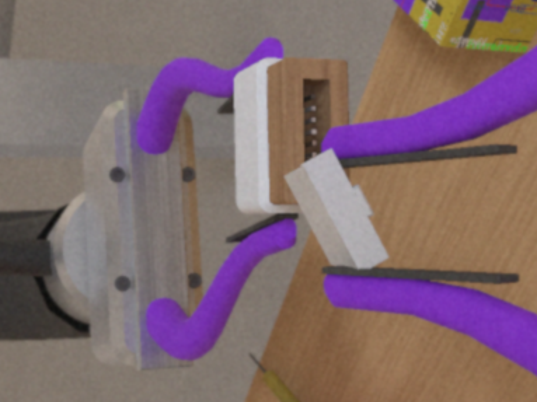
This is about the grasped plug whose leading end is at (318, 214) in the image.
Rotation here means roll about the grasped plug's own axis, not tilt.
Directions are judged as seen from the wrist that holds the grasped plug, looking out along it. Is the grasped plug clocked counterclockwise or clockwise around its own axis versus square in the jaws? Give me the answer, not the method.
Counterclockwise
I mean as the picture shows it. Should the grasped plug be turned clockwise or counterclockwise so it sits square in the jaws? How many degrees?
27.2° clockwise
